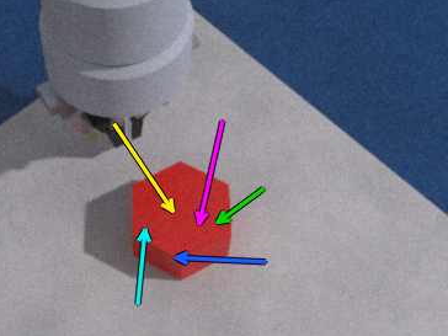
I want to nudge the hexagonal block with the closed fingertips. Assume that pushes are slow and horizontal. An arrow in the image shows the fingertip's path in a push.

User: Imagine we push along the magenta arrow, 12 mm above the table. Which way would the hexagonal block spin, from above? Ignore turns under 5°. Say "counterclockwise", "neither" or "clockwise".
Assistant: clockwise
